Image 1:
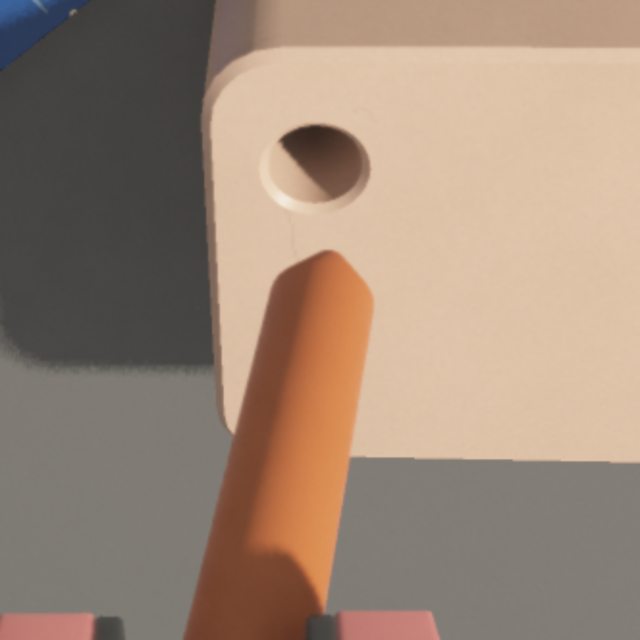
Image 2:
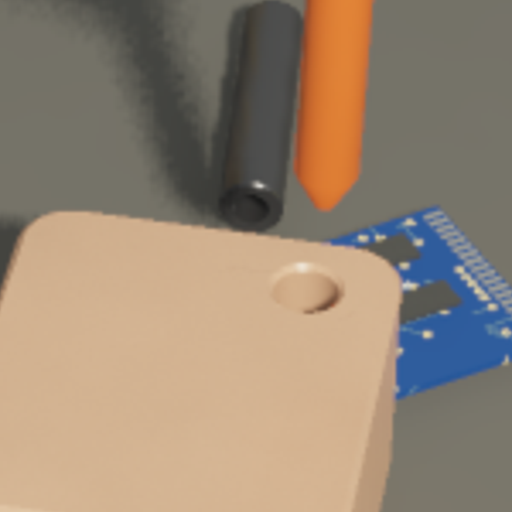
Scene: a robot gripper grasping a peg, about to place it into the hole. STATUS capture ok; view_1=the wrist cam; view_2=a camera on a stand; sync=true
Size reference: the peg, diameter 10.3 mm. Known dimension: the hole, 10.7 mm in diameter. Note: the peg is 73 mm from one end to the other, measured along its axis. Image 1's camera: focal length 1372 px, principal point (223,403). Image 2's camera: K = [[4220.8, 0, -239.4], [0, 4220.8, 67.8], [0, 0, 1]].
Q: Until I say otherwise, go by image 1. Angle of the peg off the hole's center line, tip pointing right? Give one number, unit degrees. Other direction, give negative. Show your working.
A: Tip at (329,262)
30 mm back along its center line: (284,479)
If it were straight, that would be at (328,484)
The difference has a component of 44.0 px left
At about 11.71 px/mm, that's 44.0 / 11.71 = 3.8 mm
Its rear end leans asin(3.8 / 30) = 7° that way, so its tip points right
=> +7
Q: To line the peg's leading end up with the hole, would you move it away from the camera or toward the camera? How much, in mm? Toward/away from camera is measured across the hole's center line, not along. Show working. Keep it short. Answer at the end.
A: Image 1: tip at (329,262), hole at (314,169)
Image 2: tip at (324,204), hole at (306,287)
Let g be the gap along the axis, d the offset away from image 1's camera, and s the offset to the right in image 1
s ≈ 1.7 mm
In image 1 it looks 9.2 mm out along the axis: 0.58 g + 0.82 d - 0.01 s = 9.2
In image 2 it looks 2.2 mm across the axis (right is positive): -0.99 d - 0.12 s = 2.2
Solving: g = 19.3 mm, d = -2.4 mm
=> away, 2.4 mm
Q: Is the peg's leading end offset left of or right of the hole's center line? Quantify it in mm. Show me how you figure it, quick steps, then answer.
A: Tip at (329,262), hole at (314,169)
Gap along the axis ≈ 19.3 mm
Pushed straight in, it lands at (330,152)
Its miss has a component of 15.2 px right
Scale that way ≈ 8.99 px/mm
Offset = 15.2 / 8.99 = 1.7 mm
=> right, 1.7 mm
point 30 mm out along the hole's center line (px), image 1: (311,351)
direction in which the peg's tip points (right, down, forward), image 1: [0.18, -0.69, 0.70]
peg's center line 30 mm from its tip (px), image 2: (336,41)
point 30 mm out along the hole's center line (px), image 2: (313,143)
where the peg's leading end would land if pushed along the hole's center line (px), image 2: (319,296)
